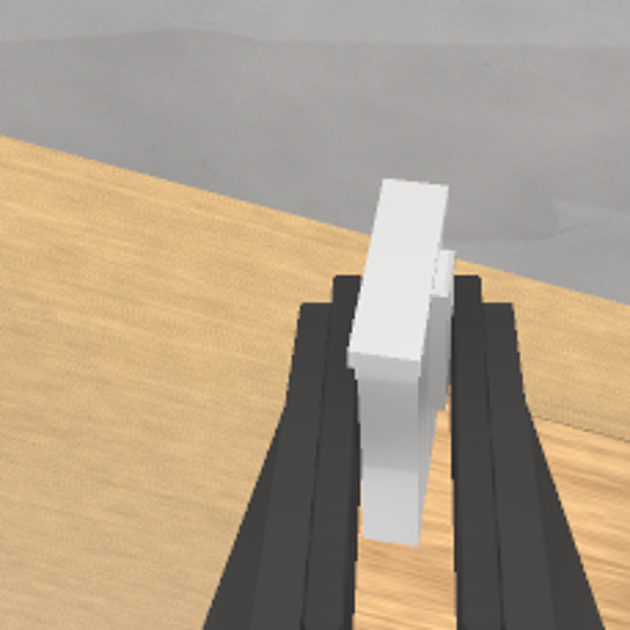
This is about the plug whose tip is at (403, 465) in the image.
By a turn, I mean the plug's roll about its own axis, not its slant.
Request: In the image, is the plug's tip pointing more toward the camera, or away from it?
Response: away
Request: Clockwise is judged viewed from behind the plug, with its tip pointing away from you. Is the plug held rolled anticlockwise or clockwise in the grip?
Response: clockwise
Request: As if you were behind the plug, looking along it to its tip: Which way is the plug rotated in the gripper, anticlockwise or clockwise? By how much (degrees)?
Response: clockwise, 8.5°
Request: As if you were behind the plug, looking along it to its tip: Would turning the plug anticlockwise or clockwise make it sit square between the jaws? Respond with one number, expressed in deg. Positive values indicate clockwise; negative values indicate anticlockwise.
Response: -8.5
